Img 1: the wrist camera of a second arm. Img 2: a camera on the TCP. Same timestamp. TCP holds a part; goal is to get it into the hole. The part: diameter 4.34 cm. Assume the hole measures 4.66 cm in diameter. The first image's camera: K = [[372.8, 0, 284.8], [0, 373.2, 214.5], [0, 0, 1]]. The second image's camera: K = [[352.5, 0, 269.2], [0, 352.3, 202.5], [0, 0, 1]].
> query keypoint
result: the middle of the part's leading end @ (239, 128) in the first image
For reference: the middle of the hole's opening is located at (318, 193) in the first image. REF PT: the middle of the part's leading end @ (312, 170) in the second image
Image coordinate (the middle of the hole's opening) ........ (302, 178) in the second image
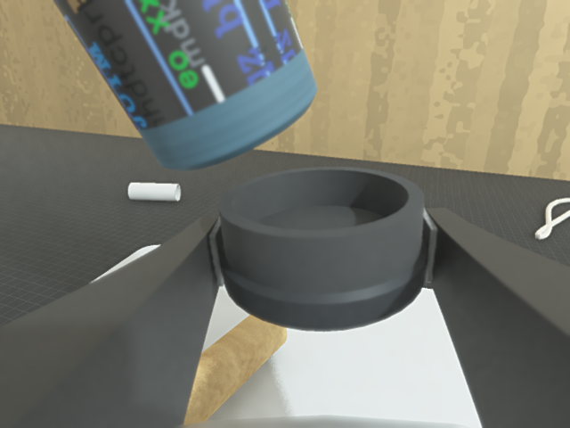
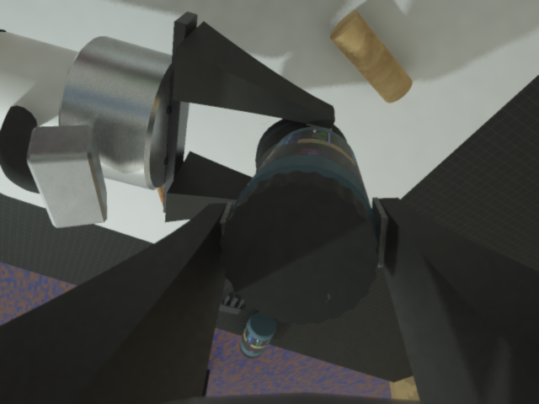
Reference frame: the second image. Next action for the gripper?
Tilt the part's rear end 4° right and 21° away from the camera, pivoting on its leading end. Shift the part 5.3 mm left and 18.6 mm away from the camera. Then guide it straight in.
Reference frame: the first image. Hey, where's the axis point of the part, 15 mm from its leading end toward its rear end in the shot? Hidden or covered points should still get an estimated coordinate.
(211, 70)
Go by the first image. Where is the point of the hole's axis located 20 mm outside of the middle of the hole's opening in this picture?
(315, 118)
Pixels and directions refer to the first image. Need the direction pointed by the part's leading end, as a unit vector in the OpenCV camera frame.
[0.39, 0.78, 0.49]
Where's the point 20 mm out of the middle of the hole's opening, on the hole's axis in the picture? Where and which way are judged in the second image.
(302, 201)
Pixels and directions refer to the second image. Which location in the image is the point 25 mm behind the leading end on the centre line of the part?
(309, 185)
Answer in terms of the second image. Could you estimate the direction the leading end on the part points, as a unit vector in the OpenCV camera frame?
[0.16, -0.34, 0.93]
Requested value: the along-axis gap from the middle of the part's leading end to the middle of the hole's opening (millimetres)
18.8
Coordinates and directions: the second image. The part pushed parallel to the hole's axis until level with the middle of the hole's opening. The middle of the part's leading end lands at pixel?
(311, 150)
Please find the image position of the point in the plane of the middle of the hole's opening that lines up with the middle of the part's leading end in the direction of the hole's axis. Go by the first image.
(247, 197)
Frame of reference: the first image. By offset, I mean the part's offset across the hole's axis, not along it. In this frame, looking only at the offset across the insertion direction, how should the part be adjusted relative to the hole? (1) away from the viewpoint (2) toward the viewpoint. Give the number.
2
